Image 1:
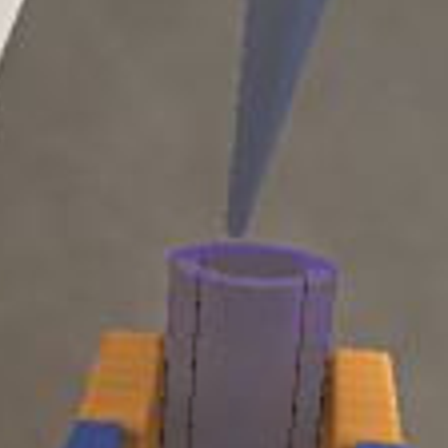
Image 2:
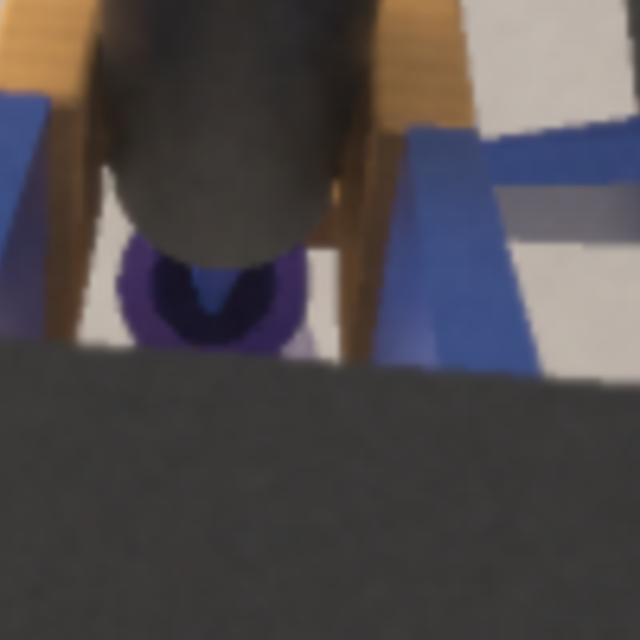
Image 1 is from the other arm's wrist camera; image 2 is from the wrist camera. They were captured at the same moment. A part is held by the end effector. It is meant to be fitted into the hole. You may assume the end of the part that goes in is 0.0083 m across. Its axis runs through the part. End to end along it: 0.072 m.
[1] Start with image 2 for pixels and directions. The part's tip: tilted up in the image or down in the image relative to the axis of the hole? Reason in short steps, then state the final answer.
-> Tip at [212, 302]
50 mm back along its center line: [238, 12]
If it were straight, that would be at [185, 128]
The difference has a component of 120.5 px up in the image
At about 17.85 px/mm, that's 120.5 / 17.85 = 6.8 mm
Its rear end leans asin(6.8 / 50) = 8° that way, so its tip points down in the image
Final answer: down
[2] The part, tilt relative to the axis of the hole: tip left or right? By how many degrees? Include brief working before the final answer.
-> Tip at [212, 302]
50 mm back along its center line: [238, 12]
If it were straight, that would be at [185, 128]
The difference has a component of 48.1 px right
At about 18.77 px/mm, that's 48.1 / 18.77 = 2.6 mm
Its rear end leans asin(2.6 / 50) = 3° that way, so its tip points left
Final answer: left, 3 degrees
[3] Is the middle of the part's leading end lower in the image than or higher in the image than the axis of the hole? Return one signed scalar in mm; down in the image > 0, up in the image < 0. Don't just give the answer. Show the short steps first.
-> Tip at [212, 302], hole at [213, 281]
Gap along the axis ≈ 2.7 mm
Pushed straight in, it lands at [213, 308]
Its miss has a component of 26.7 px down in the image
Scale that way ≈ 12.37 px/mm
Offset = 26.7 / 12.37 = 2.2 mm
Final answer: 2.2
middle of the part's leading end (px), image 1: [233, 234]
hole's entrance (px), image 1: [254, 264]
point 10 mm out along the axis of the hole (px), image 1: [262, 159]
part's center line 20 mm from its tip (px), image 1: [280, 21]
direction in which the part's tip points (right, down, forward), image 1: [-0.23, 0.91, 0.36]
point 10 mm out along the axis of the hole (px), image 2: [210, 256]
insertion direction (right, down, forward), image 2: [-0.05, 0.36, 0.93]
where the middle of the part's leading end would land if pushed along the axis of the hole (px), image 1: [231, 262]
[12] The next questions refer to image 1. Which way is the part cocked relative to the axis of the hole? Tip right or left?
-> left
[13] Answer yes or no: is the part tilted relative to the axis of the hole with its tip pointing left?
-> yes
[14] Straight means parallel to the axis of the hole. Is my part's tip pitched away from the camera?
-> Yes.
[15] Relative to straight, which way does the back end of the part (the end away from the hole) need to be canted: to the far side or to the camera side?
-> Far side
